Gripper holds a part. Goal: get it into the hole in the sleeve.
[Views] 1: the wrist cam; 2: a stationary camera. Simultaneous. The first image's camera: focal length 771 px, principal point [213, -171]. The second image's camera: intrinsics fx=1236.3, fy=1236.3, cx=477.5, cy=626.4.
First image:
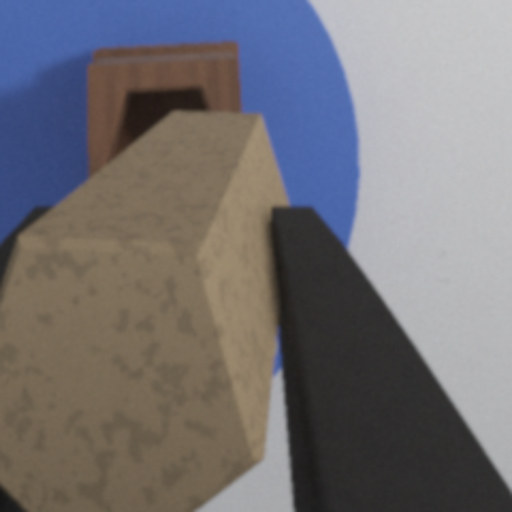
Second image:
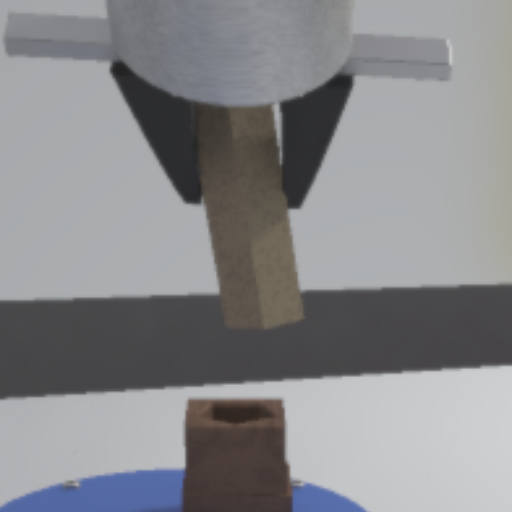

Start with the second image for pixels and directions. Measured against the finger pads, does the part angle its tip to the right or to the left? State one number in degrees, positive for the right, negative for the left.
8
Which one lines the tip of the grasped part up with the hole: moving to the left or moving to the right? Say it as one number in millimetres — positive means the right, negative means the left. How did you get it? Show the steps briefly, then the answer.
Tip at [265, 321], hole at [235, 412]
Gap along the axis ≈ 33.4 mm
Pushed straight in, it lands at [267, 412]
Its miss has a component of 31.7 px to the right
Scale that way ≈ 2.75 px/mm
Offset = 31.7 / 2.75 = 11.5 mm
So: -11.5
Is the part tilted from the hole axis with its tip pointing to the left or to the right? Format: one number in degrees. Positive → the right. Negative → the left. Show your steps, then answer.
Tip at [265, 321]
50 mm back along its center line: [242, 174]
If it were straight, that would be at [263, 173]
The difference has a component of 21.1 px to the left
At about 2.99 px/mm, that's 21.1 / 2.99 = 7.1 mm
Its back end leans asin(7.1 / 50) = 8° that way, so its tip points to the right
So: 8
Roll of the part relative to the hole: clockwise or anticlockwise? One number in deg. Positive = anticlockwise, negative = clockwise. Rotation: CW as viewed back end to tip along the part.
-3
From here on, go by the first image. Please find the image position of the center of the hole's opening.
[164, 144]
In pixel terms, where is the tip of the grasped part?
[217, 176]
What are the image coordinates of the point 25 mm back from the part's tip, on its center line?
[199, 210]
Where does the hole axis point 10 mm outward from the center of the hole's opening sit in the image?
[162, 152]
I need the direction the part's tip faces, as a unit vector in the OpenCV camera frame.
[0.12, 0.22, 0.97]
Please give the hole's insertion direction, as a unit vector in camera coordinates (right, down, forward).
[-0.02, 0.22, 0.98]
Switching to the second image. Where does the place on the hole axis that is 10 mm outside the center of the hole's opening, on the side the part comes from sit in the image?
[234, 385]
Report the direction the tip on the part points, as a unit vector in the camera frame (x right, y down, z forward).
[0.08, 0.89, 0.45]
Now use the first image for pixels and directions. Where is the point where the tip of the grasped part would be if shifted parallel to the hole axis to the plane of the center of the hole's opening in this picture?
[213, 144]
